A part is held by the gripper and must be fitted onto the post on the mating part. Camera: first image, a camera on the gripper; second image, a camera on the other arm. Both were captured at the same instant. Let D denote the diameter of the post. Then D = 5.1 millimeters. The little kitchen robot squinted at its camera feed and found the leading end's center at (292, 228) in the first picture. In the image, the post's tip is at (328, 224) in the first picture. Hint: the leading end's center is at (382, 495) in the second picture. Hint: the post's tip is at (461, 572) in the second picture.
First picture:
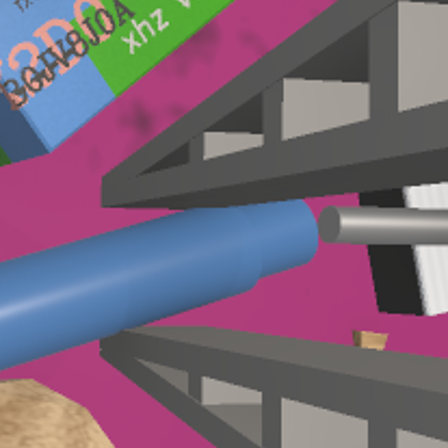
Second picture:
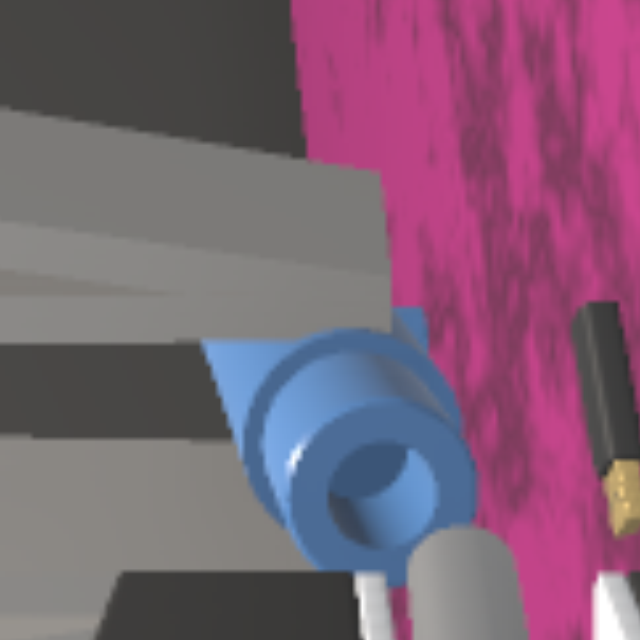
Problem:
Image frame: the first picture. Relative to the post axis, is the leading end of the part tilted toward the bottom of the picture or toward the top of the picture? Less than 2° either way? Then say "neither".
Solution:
Up

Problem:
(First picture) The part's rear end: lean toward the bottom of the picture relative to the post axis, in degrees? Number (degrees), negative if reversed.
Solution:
15
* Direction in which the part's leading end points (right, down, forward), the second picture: [0.10, 0.11, -0.99]
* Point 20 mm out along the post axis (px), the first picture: (190, 221)

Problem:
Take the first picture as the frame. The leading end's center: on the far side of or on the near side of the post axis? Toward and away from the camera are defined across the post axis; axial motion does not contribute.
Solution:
Near side

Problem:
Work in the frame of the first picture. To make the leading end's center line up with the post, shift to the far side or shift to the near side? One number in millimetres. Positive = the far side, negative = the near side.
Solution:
3.3
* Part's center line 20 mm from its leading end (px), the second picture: (328, 393)

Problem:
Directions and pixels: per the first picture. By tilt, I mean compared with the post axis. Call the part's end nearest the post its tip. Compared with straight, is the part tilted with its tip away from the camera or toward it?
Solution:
It's tilted with its tip away from the camera.

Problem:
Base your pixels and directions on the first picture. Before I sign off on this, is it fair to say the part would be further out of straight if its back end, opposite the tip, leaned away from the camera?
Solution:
No
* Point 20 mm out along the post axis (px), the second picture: (432, 359)
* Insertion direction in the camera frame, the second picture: [-0.01, 0.37, -0.93]

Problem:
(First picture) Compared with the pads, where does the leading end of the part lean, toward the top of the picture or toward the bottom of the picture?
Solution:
Up
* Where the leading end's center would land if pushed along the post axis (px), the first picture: (344, 229)
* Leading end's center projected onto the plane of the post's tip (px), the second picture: (390, 585)
